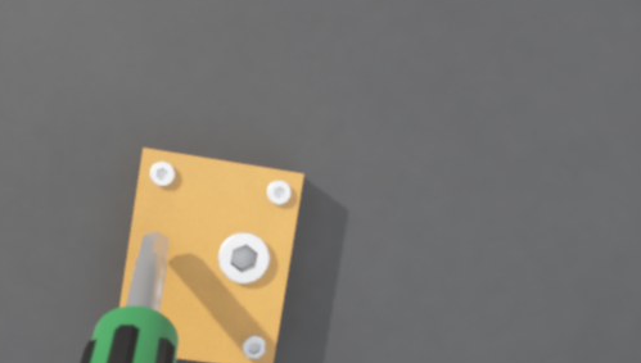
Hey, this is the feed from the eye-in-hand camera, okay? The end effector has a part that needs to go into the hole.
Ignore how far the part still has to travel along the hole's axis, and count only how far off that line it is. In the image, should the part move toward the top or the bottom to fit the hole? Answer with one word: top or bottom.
bottom

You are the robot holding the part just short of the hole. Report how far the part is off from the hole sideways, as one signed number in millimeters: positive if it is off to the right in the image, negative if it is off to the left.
-21.1 mm

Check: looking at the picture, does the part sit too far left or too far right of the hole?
Too far left

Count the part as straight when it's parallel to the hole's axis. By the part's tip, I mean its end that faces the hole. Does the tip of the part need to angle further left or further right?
Further left

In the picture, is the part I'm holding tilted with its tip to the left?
No

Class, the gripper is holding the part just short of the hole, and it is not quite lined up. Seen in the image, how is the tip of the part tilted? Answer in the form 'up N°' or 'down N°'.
up 25°
